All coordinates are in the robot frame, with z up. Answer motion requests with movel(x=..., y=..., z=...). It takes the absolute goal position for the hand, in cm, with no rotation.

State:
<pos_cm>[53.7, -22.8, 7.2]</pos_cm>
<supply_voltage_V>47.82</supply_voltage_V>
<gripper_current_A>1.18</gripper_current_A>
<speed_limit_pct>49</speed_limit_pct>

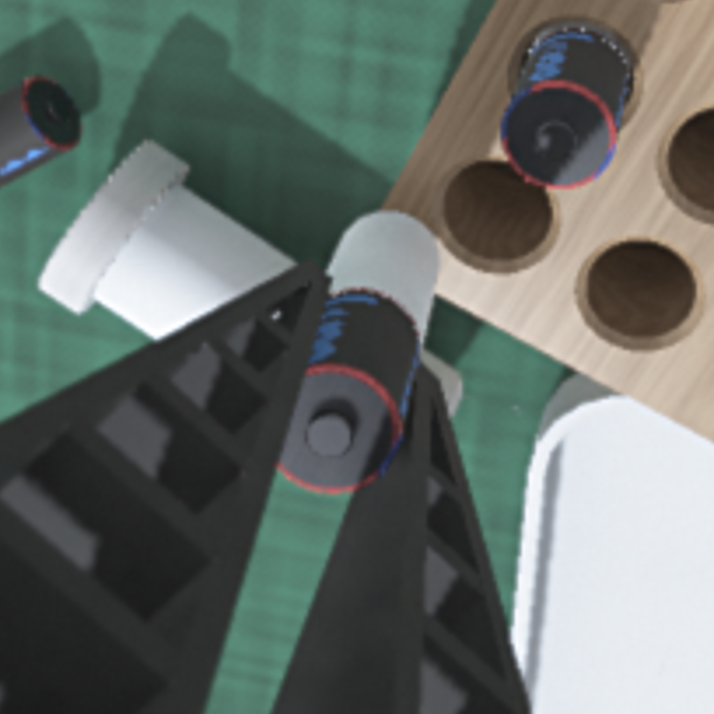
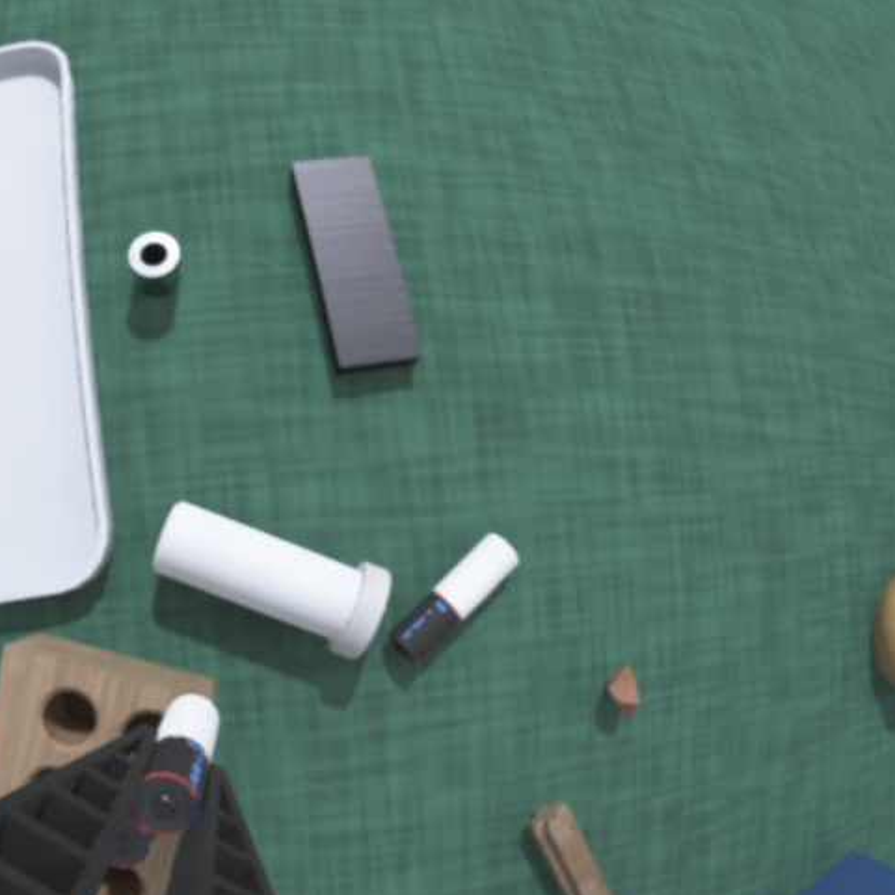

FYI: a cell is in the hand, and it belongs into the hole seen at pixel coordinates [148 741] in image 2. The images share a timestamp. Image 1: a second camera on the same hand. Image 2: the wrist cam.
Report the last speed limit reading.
49%
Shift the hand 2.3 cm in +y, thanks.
movel(x=53.7, y=-20.5, z=7.2)
